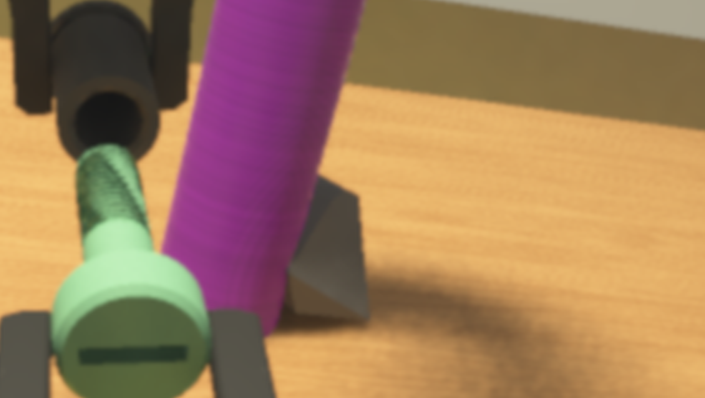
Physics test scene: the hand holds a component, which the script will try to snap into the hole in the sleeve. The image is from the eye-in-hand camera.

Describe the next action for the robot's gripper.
Move the component 1.5 mm right and 0.6 mm to the far side. Then slide it straight in.

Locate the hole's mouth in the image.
(108, 125)

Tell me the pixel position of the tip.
(106, 174)

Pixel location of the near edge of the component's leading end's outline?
(102, 146)

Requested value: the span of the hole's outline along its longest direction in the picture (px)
70

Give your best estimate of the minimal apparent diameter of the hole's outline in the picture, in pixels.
63

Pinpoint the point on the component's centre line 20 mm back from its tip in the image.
(117, 245)

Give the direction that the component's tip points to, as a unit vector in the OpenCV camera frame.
[-0.03, -0.54, 0.84]

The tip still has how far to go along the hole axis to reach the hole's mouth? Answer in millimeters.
17.1 mm

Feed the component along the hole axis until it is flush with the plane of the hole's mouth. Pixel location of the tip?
(98, 123)
